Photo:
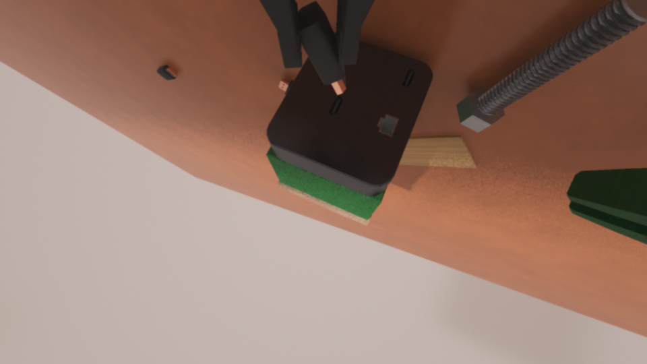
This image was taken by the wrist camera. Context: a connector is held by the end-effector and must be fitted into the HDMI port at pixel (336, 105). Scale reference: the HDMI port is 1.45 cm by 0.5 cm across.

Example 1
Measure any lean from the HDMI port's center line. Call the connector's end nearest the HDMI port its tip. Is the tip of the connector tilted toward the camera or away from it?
toward
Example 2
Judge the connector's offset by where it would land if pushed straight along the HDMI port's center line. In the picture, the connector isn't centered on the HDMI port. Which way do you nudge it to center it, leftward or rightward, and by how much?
Leftward, 2.0 mm
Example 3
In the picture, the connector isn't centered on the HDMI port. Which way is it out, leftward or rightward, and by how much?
Rightward, 2.0 mm
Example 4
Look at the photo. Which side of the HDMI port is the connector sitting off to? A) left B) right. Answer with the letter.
B
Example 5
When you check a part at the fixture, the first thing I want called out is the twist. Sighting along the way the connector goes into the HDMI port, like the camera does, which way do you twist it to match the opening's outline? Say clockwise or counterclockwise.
clockwise
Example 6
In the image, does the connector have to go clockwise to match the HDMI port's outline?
Yes.
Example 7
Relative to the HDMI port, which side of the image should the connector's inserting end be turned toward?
Left
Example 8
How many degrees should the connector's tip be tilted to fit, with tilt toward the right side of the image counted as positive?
-25°
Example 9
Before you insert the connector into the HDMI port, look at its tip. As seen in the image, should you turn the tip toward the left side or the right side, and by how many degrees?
The left side, 25 degrees
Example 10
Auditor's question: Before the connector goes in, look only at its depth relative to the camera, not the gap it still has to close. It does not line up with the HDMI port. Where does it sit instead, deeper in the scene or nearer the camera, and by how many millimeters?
Nearer the camera, 12.7 mm
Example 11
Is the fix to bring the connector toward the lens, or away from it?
Away from the lens, 12.7 mm.
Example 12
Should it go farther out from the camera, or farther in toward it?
Farther out from the camera, 12.7 mm.
